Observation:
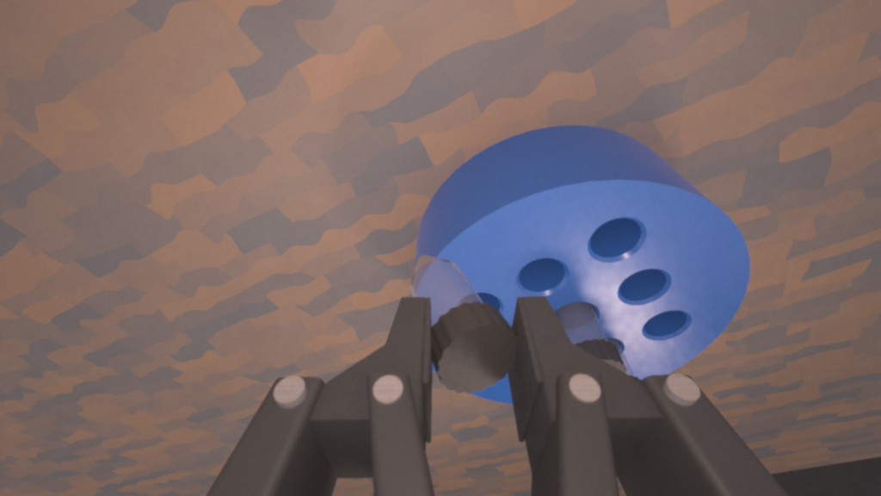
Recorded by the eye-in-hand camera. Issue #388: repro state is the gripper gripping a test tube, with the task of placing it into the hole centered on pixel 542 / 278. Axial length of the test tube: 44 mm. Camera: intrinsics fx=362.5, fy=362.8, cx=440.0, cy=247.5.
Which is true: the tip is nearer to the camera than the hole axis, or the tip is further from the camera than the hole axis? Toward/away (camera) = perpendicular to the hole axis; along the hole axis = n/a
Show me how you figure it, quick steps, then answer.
Tip at (423, 260), hole at (542, 278)
Gap along the axis ≈ 6.3 mm
Pushed straight in, it lands at (424, 247)
Its miss has a component of 47.6 px nearer to the camera
Scale that way ≈ 2.26 px/mm
Offset = 47.6 / 2.26 = 21.1 mm
=> Nearer
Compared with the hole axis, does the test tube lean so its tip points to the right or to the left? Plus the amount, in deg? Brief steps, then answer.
Tip at (423, 260)
30 mm back along its center line: (457, 319)
If it were straight, that would be at (420, 339)
The difference has a component of 40.4 px to the right
At about 4.11 px/mm, that's 40.4 / 4.11 = 9.8 mm
Its tail end leans asin(9.8 / 30) = 19° that way, so its tip points to the left
=> Left, 19°
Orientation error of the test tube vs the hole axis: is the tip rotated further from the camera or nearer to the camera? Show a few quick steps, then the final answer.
If it were straight, the test tube would be seen about 40° from end-on
It's seen about 32° from end-on
Its tail end leans 40 - 32 = 8° nearer to the camera, so its tip points further from the camera
=> Further
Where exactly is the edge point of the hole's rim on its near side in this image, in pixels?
(542, 260)
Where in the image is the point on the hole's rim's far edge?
(543, 293)
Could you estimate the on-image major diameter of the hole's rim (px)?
47 px
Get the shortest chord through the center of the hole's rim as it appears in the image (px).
32 px
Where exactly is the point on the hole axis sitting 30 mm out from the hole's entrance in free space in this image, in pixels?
(566, 351)
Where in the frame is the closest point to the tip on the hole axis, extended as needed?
(546, 291)
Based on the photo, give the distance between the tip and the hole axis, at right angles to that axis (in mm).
42.6 mm
